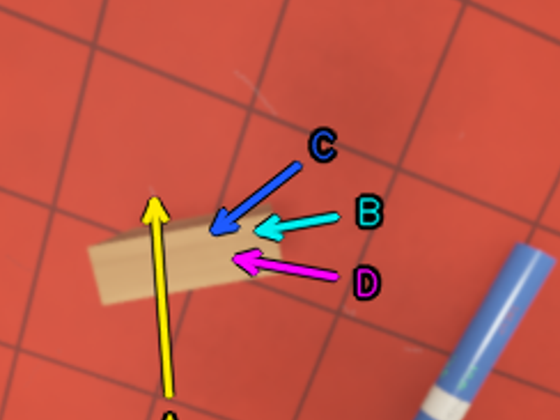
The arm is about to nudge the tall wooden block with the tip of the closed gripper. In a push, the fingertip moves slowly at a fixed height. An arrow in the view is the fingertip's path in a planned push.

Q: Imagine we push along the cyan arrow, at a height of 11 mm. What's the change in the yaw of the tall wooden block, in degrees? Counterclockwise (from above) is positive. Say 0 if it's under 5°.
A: 0
